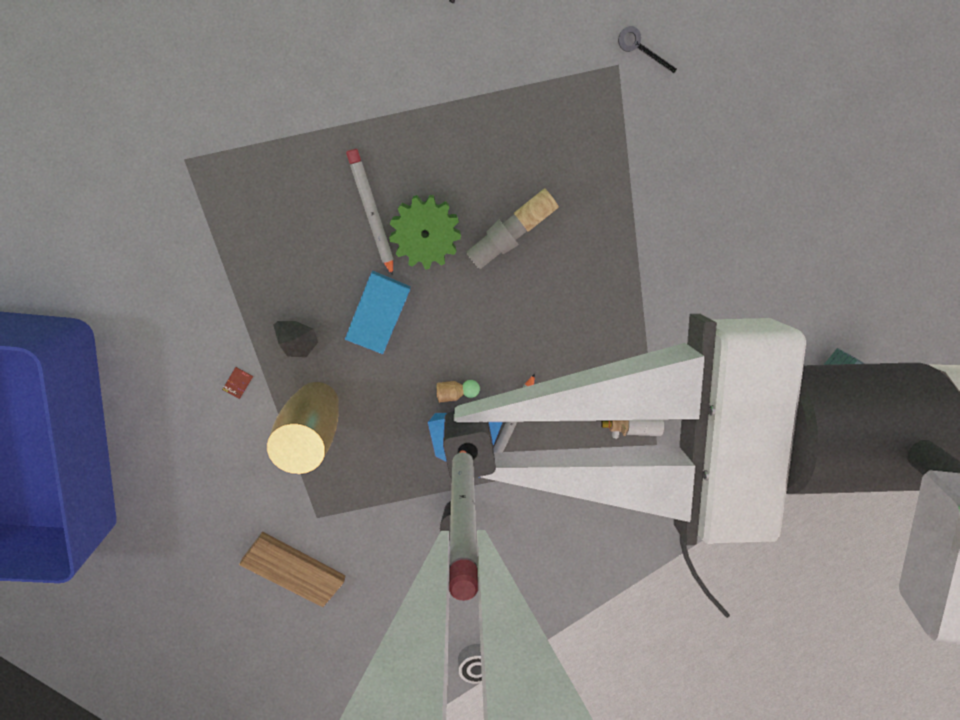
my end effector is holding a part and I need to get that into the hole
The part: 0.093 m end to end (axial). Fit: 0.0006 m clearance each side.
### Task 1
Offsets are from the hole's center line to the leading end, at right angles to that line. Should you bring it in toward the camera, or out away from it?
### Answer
Out away from it
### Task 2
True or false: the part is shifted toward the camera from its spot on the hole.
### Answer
True
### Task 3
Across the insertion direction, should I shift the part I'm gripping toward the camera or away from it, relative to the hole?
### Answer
I should shift it away from the camera.
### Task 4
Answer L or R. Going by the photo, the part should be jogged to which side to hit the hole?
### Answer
R
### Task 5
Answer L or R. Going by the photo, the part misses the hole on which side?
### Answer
L
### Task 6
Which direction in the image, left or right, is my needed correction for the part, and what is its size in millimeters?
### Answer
Right, 2 mm
